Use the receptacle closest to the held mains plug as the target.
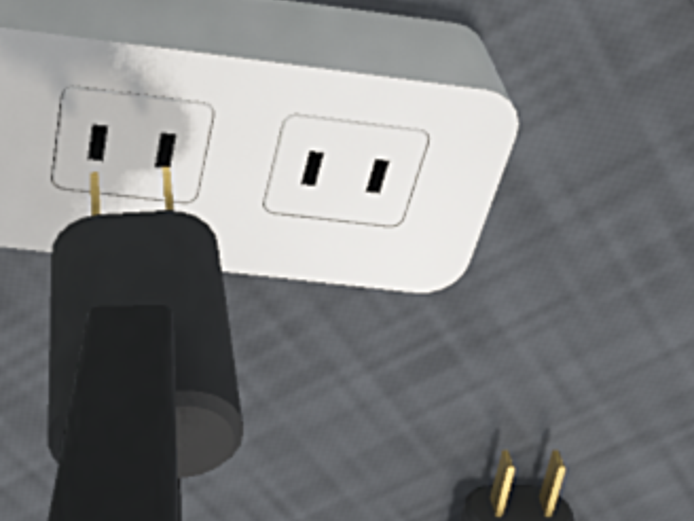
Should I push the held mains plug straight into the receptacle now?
Not yet. Tilt the held mains plug's tail end 2 degrees left and 4 degrees closer to the camera, pivoting on its tip. Turn it 11 degrees clockwise, as seen from its tail end. Then guide it straight in.

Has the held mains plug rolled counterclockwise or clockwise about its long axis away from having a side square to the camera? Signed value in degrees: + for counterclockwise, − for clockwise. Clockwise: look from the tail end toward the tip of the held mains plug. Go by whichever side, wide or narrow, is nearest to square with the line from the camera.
1

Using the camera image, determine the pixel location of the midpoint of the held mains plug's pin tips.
(131, 182)

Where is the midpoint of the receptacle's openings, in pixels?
(131, 146)

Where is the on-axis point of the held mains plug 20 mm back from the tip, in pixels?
(135, 255)

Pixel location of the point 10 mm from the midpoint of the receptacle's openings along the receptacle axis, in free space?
(131, 176)

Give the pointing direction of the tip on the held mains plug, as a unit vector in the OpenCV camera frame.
[-0.06, -0.65, 0.76]

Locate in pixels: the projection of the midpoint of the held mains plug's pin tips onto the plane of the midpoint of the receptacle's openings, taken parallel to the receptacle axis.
(131, 146)

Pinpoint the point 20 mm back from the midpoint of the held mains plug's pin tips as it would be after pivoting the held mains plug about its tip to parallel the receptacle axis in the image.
(131, 249)

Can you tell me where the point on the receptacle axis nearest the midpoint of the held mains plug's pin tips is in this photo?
(131, 182)
